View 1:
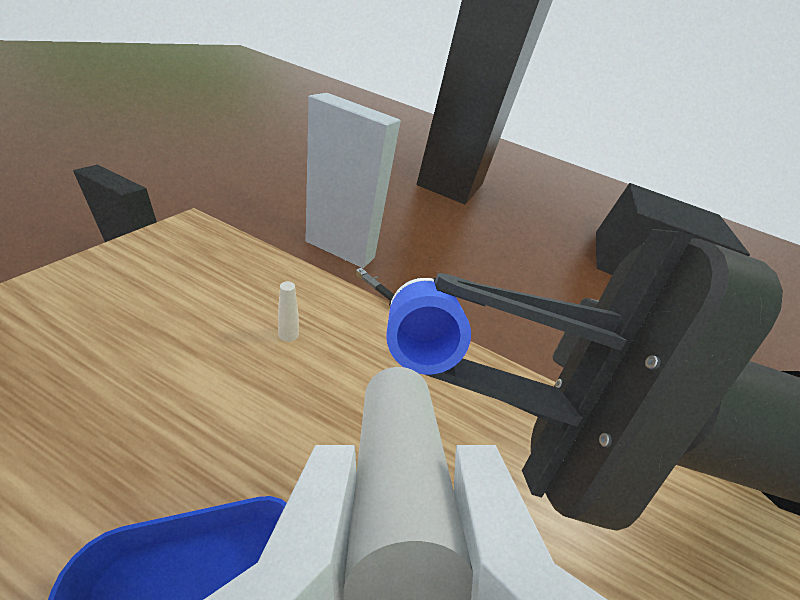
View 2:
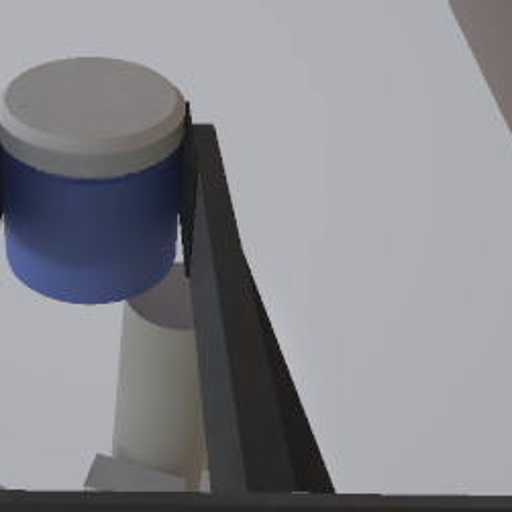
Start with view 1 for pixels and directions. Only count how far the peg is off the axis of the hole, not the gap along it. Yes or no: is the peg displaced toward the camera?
No
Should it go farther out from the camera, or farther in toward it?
Farther in toward the camera, 13.1 mm.
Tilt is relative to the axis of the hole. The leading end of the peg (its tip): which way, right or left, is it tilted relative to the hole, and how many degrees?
Left, 3.3°
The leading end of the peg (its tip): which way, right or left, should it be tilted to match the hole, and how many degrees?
Right, 3.3°
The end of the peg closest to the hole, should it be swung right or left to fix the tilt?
It should be swung right.
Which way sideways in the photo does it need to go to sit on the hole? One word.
right
